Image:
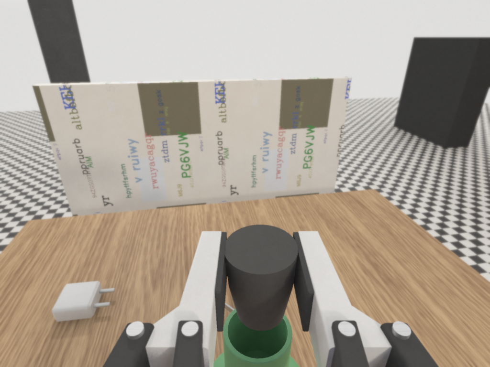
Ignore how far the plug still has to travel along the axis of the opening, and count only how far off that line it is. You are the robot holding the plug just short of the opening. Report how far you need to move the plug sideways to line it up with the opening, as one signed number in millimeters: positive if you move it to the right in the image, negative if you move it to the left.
-1.1 mm
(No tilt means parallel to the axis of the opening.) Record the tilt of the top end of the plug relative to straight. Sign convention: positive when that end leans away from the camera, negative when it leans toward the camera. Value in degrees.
-2°
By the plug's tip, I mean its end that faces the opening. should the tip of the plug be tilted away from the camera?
no
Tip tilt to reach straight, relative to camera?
2° toward the camera.
